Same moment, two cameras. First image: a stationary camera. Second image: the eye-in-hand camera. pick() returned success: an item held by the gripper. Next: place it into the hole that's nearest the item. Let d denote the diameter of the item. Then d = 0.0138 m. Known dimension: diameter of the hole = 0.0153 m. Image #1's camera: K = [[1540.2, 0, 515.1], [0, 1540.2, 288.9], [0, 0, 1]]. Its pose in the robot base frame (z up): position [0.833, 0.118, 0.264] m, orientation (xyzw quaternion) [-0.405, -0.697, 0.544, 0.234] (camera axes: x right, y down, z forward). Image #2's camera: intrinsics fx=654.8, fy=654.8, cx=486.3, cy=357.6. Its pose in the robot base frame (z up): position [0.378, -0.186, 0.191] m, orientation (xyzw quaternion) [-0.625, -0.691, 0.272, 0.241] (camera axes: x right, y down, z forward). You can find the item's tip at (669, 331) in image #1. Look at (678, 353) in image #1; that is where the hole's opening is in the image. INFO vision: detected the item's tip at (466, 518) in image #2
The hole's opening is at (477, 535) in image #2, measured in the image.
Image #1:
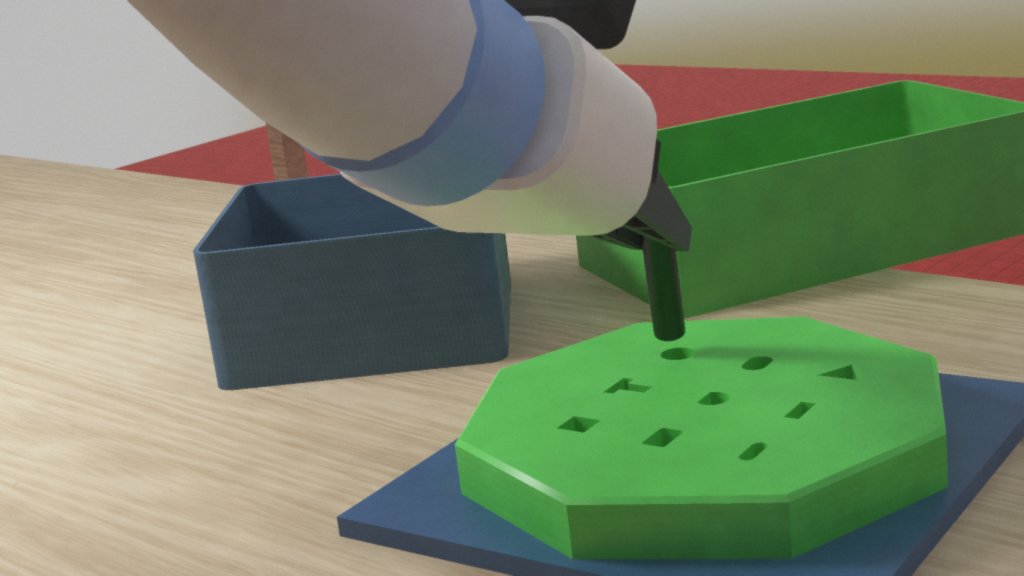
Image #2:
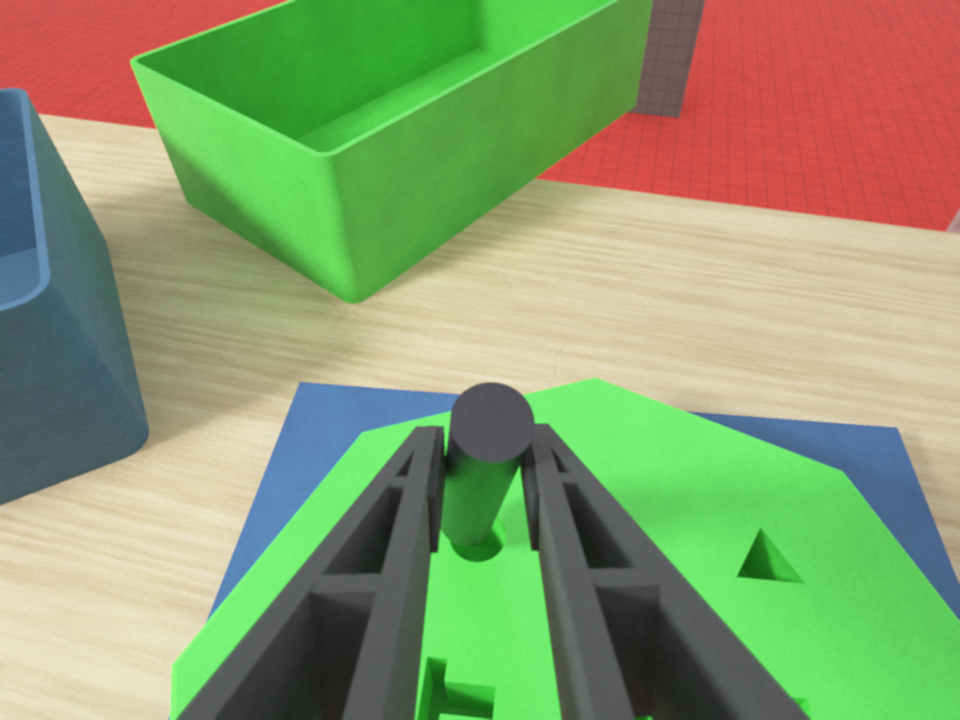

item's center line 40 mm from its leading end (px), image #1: (659, 254)
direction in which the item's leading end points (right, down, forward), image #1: [0.16, 0.81, 0.56]
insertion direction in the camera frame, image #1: [0.11, 0.95, 0.30]
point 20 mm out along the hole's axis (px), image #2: (476, 496)
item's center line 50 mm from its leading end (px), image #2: (482, 457)
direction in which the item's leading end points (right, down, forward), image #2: [-0.09, 0.44, 0.89]
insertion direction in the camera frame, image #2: [0.01, 0.68, 0.74]
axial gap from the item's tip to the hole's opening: 10.1 mm
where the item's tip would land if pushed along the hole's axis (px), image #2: (467, 537)
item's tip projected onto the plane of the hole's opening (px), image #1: (671, 353)
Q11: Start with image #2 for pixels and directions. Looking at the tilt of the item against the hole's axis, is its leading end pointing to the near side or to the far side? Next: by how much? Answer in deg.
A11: far side, 16°
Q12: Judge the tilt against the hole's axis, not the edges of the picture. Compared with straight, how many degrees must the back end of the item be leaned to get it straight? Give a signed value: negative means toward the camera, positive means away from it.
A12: +16°
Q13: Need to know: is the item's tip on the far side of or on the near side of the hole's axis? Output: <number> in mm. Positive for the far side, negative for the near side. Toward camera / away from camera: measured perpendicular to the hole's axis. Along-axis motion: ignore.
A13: -0.4
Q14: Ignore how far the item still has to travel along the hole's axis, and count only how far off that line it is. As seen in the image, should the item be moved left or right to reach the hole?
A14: Right
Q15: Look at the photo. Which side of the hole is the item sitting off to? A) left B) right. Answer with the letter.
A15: A
